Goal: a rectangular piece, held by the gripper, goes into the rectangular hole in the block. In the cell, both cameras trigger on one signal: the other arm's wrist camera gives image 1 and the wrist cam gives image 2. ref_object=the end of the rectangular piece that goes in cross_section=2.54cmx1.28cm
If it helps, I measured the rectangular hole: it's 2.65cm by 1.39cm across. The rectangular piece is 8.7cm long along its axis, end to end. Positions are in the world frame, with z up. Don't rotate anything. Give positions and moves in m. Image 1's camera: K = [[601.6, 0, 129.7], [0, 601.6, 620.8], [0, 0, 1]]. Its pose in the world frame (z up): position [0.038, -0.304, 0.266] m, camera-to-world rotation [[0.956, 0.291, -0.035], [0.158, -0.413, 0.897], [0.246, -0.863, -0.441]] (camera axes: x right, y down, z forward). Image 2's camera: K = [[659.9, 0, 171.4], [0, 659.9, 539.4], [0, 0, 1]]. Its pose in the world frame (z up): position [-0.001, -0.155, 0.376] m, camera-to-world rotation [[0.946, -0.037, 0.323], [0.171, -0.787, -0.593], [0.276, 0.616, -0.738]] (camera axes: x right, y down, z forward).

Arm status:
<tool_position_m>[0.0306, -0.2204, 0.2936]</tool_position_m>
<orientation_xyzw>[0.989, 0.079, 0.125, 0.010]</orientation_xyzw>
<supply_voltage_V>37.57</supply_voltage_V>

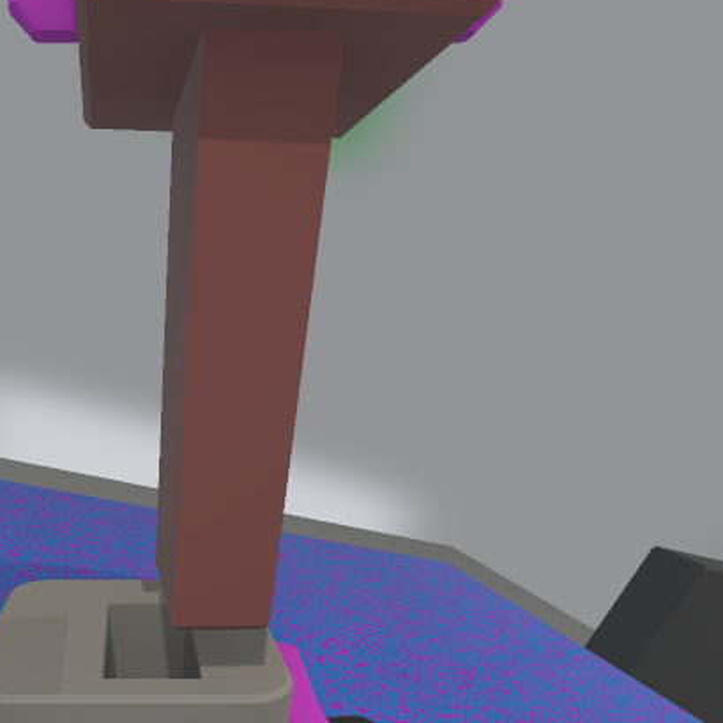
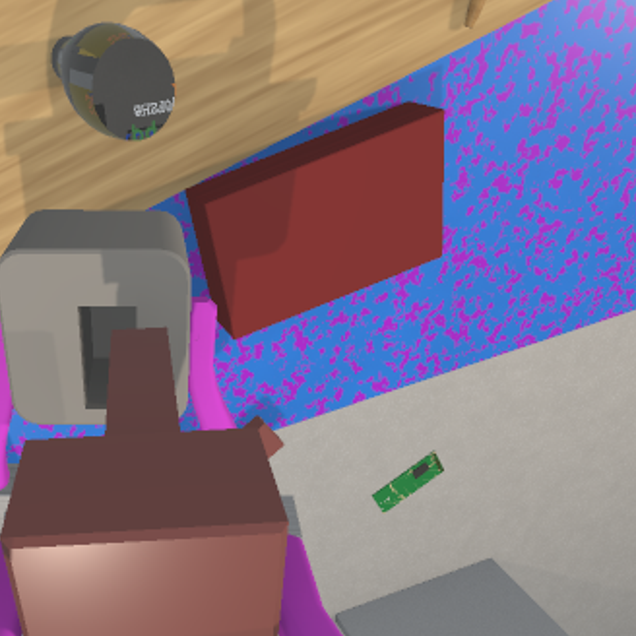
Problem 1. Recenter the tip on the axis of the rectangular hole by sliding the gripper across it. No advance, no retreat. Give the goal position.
[0.0225, -0.2201, 0.2915]
